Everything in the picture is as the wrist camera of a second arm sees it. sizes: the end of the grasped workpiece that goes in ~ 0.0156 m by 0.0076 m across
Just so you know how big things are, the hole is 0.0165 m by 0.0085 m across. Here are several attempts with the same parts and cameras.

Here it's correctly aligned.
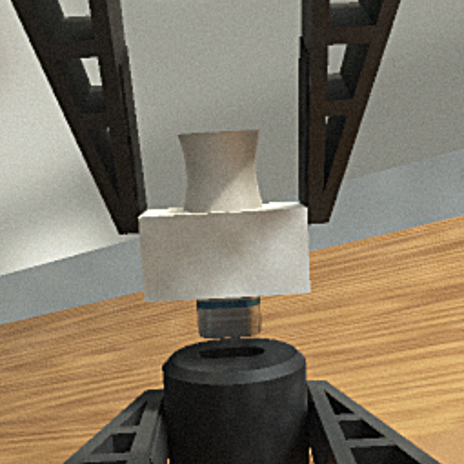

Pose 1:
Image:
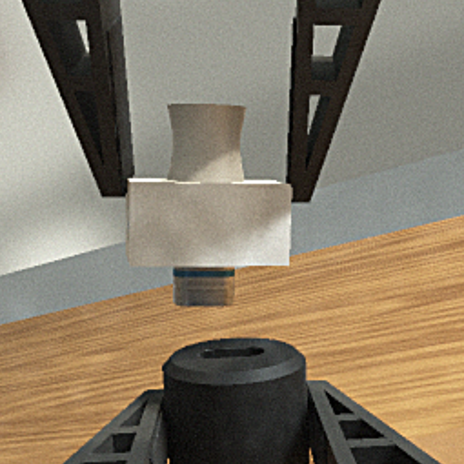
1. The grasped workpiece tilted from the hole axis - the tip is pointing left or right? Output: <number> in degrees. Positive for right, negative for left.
-4
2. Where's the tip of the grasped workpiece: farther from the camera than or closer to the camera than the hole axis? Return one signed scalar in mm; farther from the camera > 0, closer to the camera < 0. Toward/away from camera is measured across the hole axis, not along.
6.3
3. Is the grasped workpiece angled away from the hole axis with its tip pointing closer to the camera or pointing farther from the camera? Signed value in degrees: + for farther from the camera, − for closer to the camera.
0
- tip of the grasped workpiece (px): [203, 303]
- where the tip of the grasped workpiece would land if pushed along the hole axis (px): [206, 347]
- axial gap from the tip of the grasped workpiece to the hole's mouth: 11.5 mm

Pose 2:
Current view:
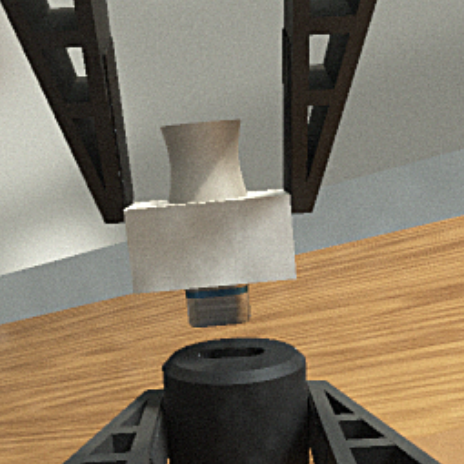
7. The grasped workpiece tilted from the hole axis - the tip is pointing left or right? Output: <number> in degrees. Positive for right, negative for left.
2
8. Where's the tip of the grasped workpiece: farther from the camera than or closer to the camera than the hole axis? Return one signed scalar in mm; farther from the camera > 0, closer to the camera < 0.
2.6
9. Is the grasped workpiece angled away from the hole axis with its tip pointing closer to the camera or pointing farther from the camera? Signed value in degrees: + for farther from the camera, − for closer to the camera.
1
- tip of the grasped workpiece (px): [220, 322]
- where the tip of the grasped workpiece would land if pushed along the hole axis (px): [221, 350]
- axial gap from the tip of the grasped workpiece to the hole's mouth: 7.2 mm

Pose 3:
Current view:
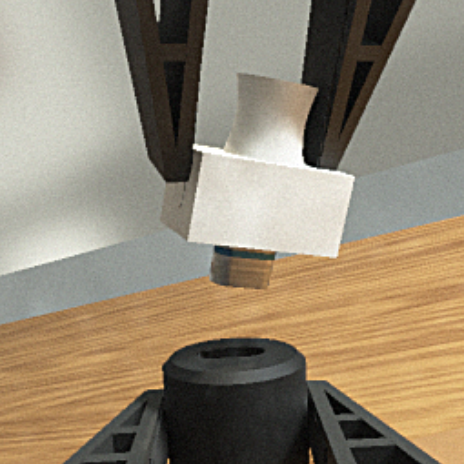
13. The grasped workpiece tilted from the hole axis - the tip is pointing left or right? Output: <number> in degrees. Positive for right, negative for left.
-14
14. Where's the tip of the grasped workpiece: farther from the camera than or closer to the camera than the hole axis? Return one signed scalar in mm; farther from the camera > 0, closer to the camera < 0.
0.7
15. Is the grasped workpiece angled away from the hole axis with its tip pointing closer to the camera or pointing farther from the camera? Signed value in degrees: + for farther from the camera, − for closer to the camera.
4
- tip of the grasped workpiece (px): [238, 283]
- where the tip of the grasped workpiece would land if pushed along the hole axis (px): [242, 351]
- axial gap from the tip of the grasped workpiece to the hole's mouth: 17.1 mm

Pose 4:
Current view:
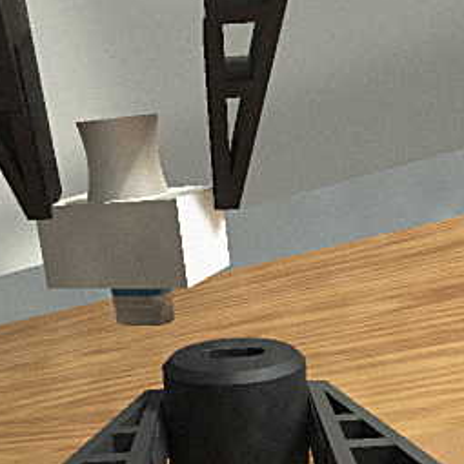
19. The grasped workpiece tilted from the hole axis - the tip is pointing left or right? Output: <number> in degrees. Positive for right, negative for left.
3
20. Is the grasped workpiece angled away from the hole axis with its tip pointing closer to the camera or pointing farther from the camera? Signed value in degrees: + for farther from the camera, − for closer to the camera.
3
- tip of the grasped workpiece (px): [145, 321]
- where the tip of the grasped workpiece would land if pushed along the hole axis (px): [148, 357]
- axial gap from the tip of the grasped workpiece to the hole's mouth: 9.3 mm

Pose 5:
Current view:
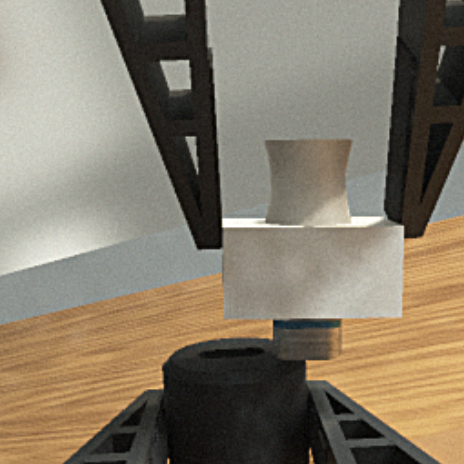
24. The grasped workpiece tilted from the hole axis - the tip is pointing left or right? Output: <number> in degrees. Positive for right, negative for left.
-3
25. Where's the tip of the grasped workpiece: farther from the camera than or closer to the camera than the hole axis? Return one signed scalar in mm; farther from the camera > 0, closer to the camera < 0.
-12.0
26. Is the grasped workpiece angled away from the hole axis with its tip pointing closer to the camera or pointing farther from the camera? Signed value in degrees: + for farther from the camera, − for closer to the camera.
0
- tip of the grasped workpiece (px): [306, 355]
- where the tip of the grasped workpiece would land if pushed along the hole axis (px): [307, 363]
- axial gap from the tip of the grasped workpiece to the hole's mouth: 1.7 mm

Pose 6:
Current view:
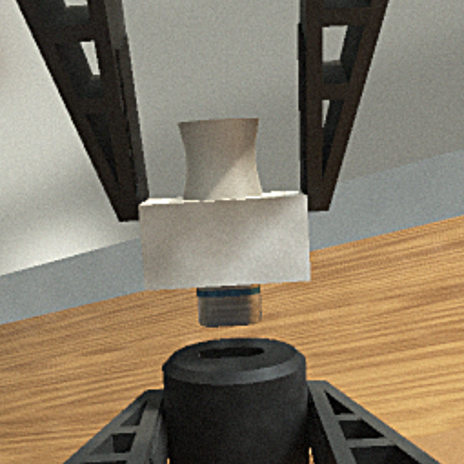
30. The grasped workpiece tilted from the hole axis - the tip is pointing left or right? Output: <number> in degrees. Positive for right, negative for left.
0
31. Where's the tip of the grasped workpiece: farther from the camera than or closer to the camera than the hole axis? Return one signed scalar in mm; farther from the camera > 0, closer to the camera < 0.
0.3
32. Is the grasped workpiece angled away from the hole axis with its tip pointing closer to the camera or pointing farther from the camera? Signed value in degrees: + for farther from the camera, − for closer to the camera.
0
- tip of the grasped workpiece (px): [230, 322]
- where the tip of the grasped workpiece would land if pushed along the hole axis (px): [232, 352]
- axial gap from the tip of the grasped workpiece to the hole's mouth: 7.4 mm

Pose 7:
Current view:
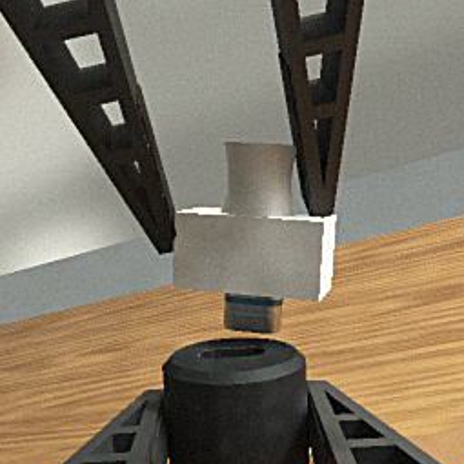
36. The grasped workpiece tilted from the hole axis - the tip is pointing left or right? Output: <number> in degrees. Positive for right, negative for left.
-6
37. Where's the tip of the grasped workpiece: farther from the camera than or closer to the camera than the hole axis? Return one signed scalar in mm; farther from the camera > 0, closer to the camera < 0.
14.7
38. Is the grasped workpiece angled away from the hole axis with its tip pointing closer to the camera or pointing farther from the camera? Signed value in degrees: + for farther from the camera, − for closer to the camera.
0
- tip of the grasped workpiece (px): [251, 329]
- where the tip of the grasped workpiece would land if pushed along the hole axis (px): [252, 336]
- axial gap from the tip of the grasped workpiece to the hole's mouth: 2.0 mm
